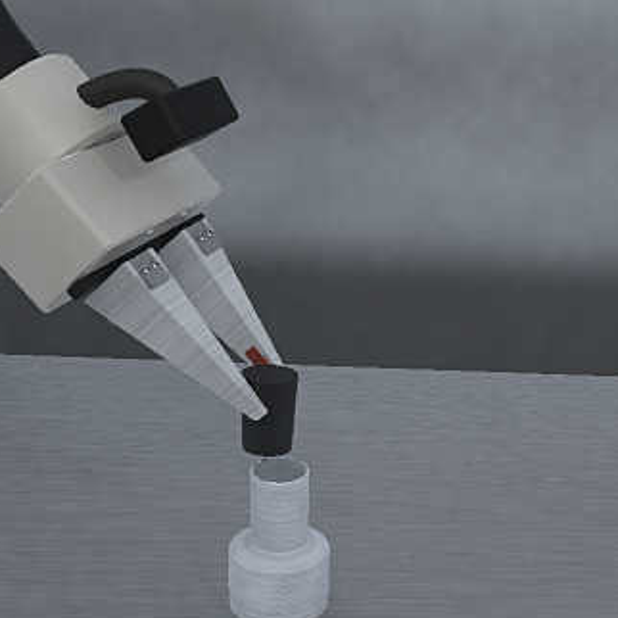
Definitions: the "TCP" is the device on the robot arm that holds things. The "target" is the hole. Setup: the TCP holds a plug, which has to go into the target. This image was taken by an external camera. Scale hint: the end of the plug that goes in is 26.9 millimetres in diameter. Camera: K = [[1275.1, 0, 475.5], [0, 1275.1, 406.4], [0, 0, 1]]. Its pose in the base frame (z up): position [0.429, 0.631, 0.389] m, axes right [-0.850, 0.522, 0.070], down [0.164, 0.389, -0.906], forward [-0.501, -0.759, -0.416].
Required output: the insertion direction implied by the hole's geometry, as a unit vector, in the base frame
[0.00, 0.00, -1.00]
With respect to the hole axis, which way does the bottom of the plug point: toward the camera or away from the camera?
toward
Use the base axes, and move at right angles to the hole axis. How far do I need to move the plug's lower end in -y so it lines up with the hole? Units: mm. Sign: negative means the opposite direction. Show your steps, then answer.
Move right ≈ 6.5 mm, along [-0.92, 0.40, 0.00]
Move away from the camera ≈ -2.9 mm, along [-0.40, -0.92, 0.00]
y: 6.5 × 0.4 + -2.9 × -0.92 = 5.3 mm
=> -5.3
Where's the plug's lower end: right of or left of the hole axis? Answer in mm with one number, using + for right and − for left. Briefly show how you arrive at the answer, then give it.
Bottom at [267, 446], hole at [279, 469]
Gap along the axis ≈ 11.7 mm
Pushed straight in, it lands at [267, 467]
Its miss has a component of 12.7 px left
Scale that way ≈ 1.96 px/mm
Offset = 12.7 / 1.96 = 6.5 mm
=> -6.5
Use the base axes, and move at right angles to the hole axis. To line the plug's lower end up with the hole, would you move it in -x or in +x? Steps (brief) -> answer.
Move right ≈ 6.5 mm, along [-0.92, 0.40, 0.00]
Move away from the camera ≈ -2.9 mm, along [-0.40, -0.92, 0.00]
x: 6.5 × -0.92 + -2.9 × -0.4 = -4.8 mm
=> -x
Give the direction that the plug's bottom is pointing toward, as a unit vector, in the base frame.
[0.06, 0.05, -1.00]
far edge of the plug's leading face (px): [267, 437]
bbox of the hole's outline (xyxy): [253, 457, 306, 482]
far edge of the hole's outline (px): [279, 457]
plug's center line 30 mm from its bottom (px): [269, 392]
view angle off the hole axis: 62°
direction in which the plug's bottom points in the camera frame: [-0.09, 0.93, 0.35]
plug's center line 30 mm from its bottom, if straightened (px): [267, 393]
